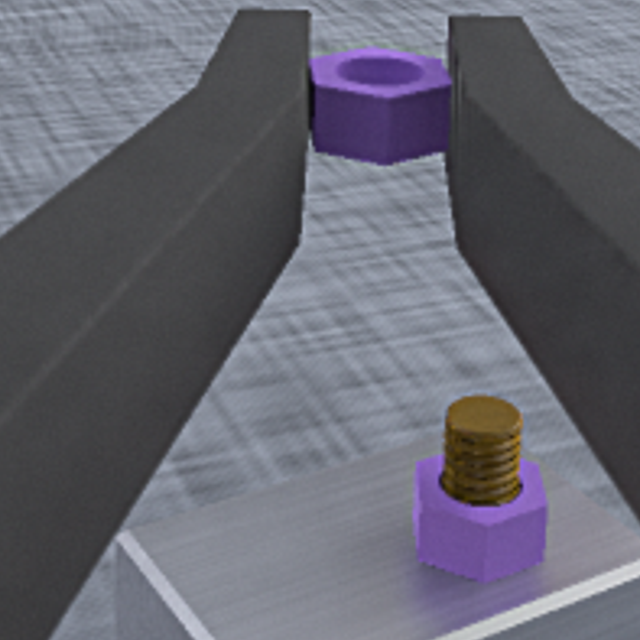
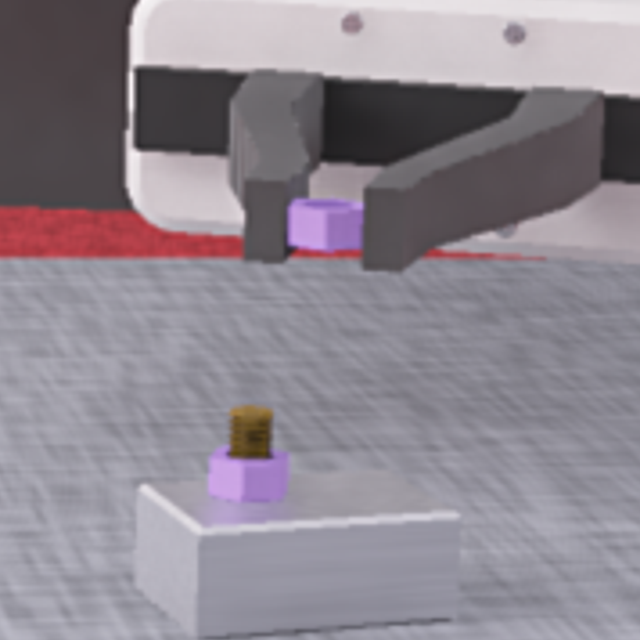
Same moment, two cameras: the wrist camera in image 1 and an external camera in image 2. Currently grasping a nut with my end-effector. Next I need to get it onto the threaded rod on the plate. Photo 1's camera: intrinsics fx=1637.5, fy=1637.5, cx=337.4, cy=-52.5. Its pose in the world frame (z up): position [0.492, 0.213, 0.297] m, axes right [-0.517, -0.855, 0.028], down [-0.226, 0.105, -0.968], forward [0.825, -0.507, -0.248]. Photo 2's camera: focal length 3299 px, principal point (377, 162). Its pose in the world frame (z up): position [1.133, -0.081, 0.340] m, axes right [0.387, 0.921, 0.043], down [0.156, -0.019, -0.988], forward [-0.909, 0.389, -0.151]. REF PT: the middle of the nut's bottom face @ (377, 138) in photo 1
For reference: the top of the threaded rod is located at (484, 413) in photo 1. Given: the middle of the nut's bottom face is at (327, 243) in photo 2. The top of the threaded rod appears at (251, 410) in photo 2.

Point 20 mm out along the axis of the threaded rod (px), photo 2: (256, 296)
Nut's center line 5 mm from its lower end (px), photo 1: (378, 89)
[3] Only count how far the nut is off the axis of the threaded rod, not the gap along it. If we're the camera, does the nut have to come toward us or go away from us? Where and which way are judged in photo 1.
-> away from us
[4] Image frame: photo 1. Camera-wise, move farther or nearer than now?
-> Farther
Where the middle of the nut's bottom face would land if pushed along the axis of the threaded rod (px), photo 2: (320, 413)
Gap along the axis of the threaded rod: 29.8 mm
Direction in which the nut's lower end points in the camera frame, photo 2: [-0.04, 0.99, 0.15]
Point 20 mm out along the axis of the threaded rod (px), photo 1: (494, 230)
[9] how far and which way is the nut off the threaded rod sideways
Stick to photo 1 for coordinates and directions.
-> 11.7 mm left
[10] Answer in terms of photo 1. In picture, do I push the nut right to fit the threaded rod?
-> Yes
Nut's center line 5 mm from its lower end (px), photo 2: (328, 215)
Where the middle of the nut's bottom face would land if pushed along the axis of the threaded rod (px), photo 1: (367, 417)
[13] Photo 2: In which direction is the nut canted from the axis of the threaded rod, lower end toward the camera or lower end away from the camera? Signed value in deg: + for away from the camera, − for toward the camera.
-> 0
